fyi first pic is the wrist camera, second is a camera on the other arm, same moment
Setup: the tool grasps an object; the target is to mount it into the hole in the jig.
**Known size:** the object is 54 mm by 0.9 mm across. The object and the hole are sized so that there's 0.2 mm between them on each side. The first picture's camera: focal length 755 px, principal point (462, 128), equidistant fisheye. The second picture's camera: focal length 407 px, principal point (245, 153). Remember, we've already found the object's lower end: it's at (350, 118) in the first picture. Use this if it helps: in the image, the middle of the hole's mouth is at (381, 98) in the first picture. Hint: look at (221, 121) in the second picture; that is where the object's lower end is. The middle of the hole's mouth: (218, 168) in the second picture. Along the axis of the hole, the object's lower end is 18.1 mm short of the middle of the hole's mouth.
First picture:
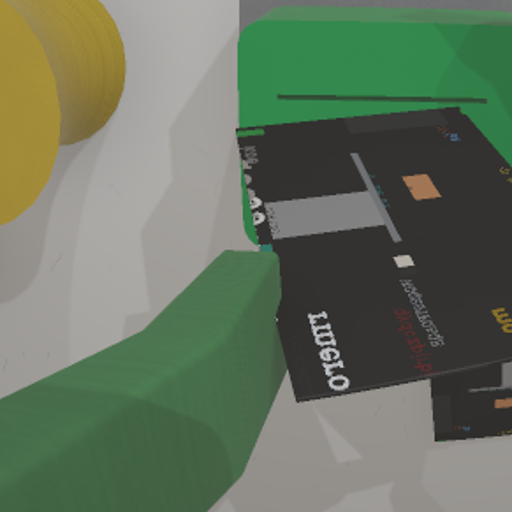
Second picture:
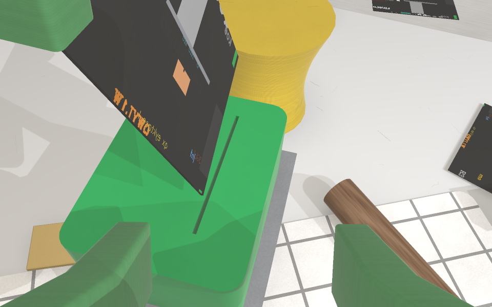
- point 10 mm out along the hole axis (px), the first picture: (381, 107)
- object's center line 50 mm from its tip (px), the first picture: (411, 232)
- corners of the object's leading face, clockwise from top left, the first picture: (241, 127), (453, 106), (453, 110), (241, 130)
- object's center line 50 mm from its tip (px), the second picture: (165, 19)
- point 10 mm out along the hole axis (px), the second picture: (217, 152)
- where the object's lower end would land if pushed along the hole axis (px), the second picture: (221, 153)
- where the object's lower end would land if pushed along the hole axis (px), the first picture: (353, 101)
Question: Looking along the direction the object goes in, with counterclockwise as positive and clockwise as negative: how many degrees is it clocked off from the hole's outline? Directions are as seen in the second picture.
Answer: 2°
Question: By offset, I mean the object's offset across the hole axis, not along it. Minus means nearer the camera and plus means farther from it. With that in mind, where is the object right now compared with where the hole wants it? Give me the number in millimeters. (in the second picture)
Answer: +7.1 mm
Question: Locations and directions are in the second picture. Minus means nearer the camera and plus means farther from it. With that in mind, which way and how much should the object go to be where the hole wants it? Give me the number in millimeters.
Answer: -7.1 mm
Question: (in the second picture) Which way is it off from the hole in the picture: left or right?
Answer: Right
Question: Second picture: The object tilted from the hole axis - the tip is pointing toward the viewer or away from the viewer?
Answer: away
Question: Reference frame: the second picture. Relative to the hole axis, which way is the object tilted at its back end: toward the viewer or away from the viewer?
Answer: toward
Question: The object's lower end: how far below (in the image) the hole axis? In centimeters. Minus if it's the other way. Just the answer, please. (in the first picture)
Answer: 0.05
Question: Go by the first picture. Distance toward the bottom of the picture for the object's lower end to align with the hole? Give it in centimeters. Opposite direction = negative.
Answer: -0.05
